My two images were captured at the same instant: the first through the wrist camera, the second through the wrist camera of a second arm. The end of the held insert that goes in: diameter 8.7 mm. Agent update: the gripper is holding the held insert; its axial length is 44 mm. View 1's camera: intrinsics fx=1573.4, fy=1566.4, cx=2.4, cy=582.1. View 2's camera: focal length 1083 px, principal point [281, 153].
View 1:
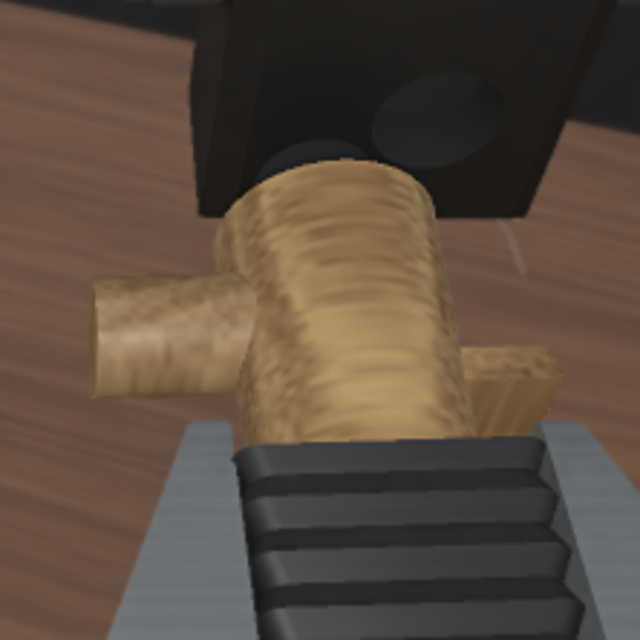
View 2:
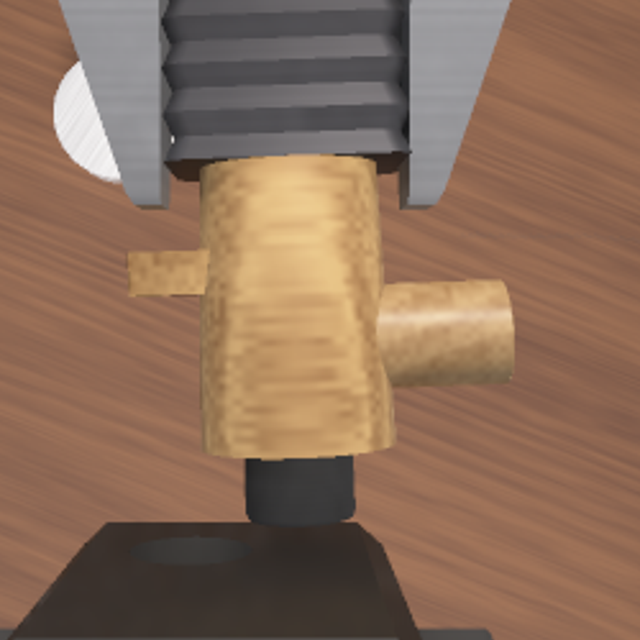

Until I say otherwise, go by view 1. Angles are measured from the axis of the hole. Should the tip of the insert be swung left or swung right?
It should be swung right.

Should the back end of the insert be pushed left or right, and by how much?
Left, 2°

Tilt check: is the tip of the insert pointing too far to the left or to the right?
left

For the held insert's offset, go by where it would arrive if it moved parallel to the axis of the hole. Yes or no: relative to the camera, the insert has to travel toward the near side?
Yes

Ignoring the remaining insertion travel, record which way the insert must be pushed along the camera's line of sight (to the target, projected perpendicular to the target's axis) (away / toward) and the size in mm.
Toward, 1 mm

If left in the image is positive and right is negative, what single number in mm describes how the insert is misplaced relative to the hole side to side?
+9 mm

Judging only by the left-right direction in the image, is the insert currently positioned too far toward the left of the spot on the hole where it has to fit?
Yes

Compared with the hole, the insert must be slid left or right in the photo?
Right
